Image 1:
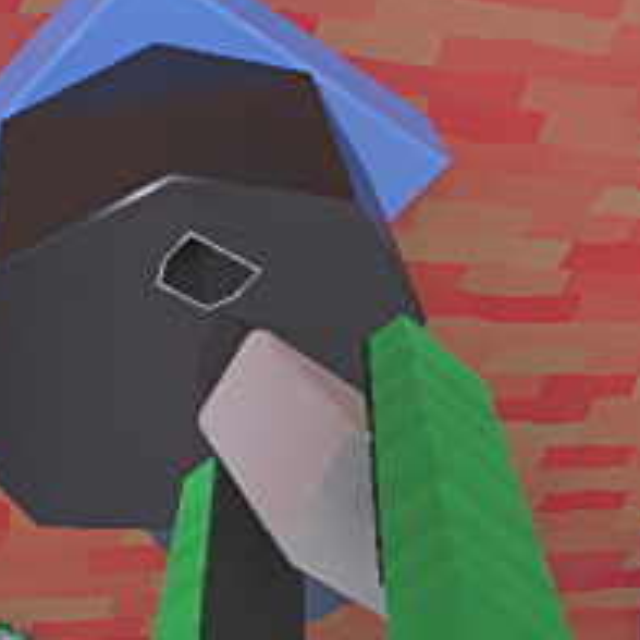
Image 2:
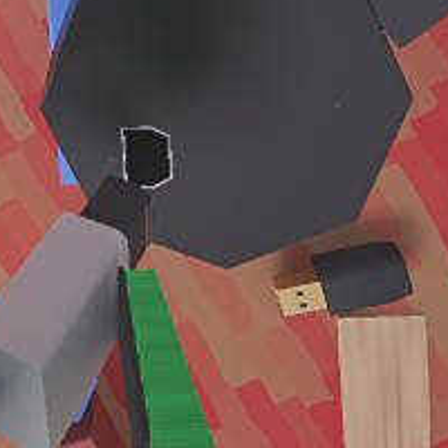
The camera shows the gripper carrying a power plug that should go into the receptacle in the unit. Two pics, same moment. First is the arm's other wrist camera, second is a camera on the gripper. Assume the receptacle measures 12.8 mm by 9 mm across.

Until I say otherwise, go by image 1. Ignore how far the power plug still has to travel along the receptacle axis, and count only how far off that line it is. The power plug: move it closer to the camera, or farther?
Farther
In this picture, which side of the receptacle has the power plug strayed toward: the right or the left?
It has strayed toward the right.
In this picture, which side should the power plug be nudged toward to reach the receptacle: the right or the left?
It should be nudged toward the left.
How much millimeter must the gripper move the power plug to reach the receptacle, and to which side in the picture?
3 mm to the left
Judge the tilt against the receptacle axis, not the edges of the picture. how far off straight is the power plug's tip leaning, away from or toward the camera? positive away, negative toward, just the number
+24°
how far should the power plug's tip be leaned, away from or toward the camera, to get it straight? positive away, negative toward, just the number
-24°
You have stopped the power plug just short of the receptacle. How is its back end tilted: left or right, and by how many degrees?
Right, 15°
